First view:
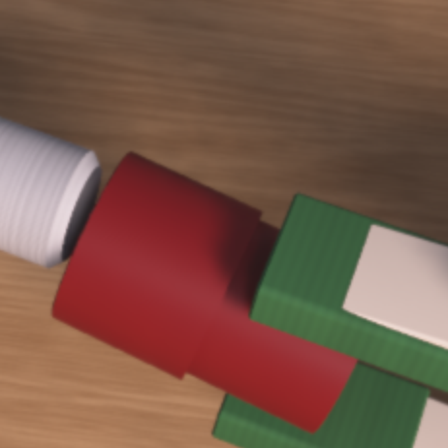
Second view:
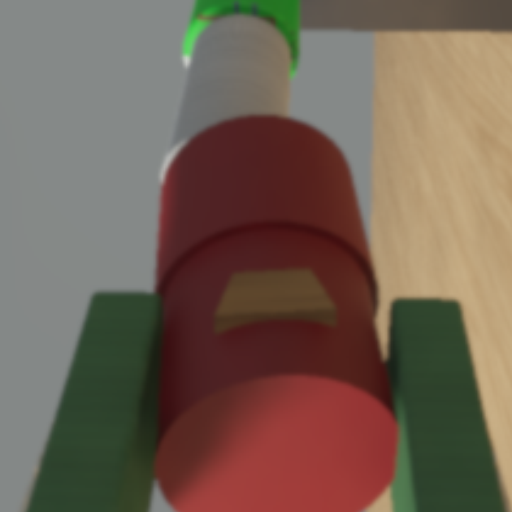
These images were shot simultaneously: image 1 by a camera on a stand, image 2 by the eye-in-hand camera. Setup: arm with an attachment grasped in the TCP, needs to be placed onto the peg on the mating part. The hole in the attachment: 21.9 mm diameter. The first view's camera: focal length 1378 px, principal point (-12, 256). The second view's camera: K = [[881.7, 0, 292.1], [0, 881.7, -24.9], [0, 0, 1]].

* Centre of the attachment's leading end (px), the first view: (91, 234)
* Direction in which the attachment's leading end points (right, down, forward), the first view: [-0.89, -0.43, 0.16]
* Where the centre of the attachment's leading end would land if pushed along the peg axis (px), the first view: (81, 230)
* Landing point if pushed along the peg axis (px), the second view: (258, 186)
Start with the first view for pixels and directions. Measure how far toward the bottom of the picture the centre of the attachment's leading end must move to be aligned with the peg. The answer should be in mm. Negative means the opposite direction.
-2.7
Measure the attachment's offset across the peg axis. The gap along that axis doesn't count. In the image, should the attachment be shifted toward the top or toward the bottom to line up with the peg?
Toward the top
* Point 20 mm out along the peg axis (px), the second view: (211, 278)
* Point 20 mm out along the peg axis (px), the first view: (193, 256)
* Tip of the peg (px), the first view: (81, 214)
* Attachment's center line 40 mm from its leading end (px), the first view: (307, 336)
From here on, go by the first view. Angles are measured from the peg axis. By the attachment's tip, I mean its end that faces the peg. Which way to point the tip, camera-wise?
Away from the camera.
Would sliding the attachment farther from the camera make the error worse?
Yes
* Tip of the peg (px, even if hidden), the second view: (222, 190)
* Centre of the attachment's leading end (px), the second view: (257, 193)
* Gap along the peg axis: 1.8 mm
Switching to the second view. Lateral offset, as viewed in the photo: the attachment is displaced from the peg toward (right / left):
Right
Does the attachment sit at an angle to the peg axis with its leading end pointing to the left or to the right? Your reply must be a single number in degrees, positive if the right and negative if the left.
-6
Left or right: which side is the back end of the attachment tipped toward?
Right
